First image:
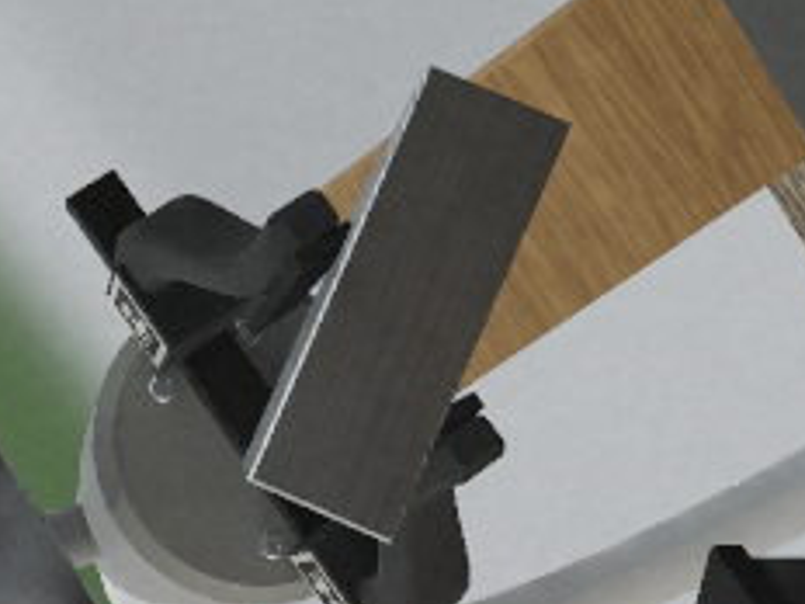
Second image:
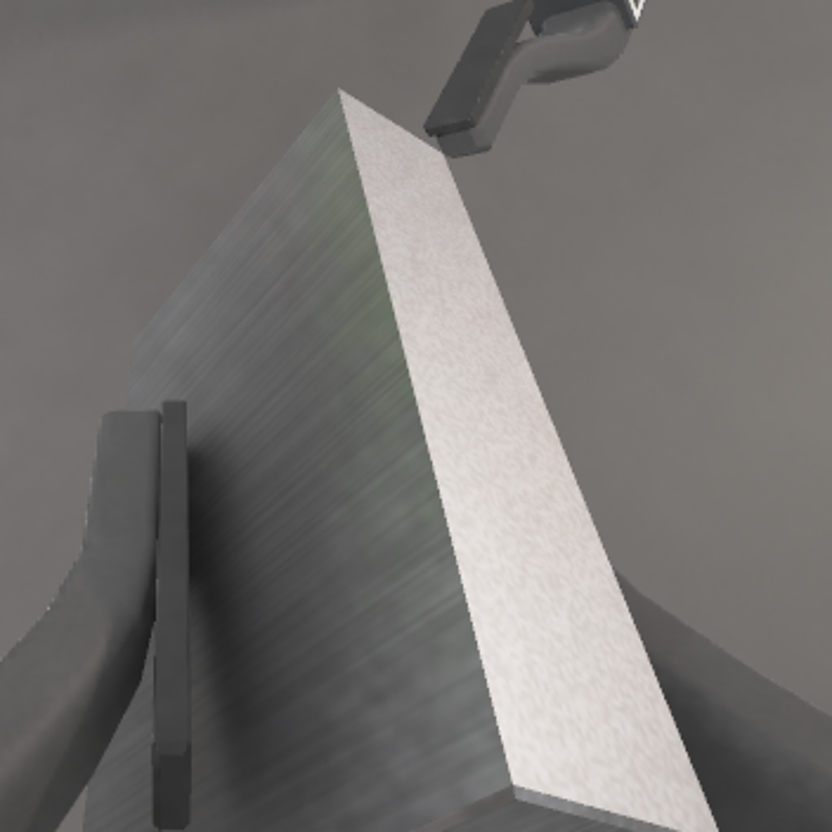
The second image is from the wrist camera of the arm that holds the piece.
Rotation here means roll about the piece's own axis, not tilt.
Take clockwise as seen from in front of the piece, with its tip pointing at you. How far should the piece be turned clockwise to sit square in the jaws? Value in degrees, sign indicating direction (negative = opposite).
31
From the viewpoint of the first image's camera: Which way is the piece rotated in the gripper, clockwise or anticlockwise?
anticlockwise
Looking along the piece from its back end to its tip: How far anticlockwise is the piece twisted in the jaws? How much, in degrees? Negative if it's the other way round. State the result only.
-31
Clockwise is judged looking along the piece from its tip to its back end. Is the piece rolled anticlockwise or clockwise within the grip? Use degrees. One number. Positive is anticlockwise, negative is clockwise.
31
